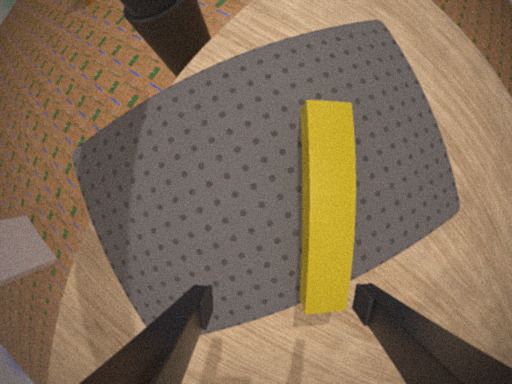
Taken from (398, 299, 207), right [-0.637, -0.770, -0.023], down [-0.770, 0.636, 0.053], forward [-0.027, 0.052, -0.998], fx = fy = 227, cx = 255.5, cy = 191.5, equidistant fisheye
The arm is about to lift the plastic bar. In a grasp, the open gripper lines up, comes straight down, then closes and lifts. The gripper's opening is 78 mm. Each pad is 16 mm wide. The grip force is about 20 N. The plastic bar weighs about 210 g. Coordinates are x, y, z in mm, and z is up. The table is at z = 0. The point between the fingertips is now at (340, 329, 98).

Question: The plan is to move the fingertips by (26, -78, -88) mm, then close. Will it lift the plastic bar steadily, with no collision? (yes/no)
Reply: yes

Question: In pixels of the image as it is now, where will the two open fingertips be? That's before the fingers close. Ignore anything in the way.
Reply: (282, 172) and (364, 175)

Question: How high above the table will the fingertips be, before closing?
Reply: 10 mm

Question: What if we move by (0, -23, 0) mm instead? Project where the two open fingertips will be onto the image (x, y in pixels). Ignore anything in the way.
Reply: (245, 274) and (384, 268)

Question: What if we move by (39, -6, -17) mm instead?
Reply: (183, 229) and (317, 233)

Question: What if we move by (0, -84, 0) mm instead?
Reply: (339, 199) and (447, 200)
